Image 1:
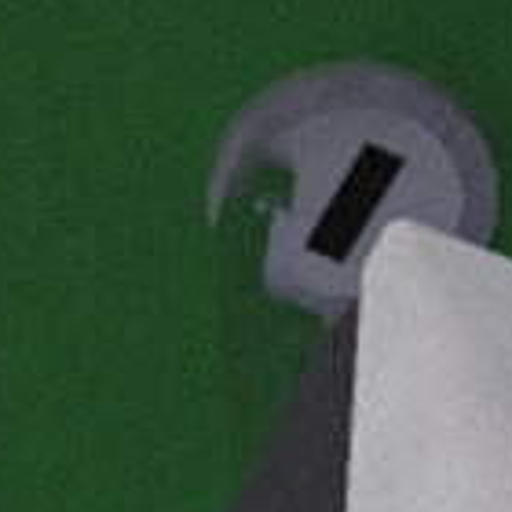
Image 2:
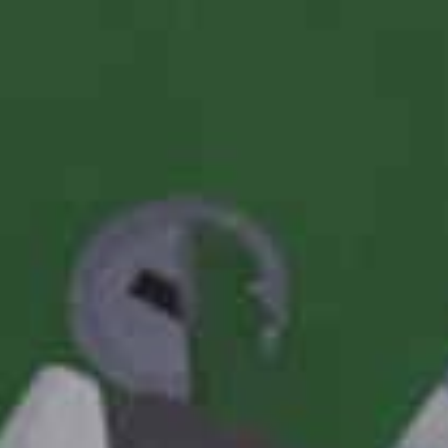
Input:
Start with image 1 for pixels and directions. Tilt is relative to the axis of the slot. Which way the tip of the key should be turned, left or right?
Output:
It should be turned to the right.

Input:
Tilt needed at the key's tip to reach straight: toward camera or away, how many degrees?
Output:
Toward, 3°

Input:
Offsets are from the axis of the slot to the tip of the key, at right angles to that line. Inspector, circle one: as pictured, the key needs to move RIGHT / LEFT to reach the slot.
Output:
Right

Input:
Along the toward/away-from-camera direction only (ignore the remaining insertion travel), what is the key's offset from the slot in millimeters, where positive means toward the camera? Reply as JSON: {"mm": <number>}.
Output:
{"mm": 3.5}

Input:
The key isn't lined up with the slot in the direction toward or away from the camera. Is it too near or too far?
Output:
Too near
